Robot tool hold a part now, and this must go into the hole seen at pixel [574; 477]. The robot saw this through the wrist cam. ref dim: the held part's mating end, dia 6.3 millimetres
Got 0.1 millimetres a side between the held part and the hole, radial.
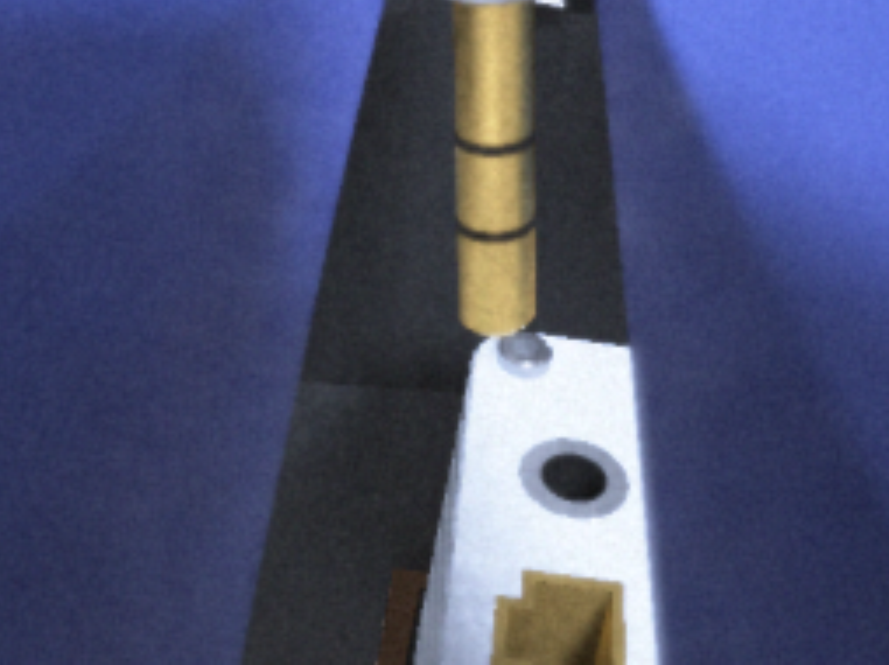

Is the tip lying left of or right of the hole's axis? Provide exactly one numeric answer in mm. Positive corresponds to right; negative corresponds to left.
-9.6
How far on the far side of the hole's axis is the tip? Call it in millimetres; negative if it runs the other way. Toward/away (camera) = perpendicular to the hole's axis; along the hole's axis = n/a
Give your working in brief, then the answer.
Tip at (497, 321), hole at (574, 477)
Gap along the axis ≈ 24.7 mm
Pushed straight in, it lands at (448, 563)
Its miss has a component of 110.3 px closer to the camera
Scale that way ≈ 7.96 px/mm
Offset = 110.3 / 7.96 = 13.9 mm
=> -13.9
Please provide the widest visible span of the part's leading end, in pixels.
54
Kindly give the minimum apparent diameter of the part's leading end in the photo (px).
30
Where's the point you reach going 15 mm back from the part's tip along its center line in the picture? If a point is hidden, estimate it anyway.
(495, 155)
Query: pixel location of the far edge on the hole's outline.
(577, 454)
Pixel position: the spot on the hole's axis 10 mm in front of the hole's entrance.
(593, 390)
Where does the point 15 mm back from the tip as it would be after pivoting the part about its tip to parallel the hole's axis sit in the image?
(529, 161)
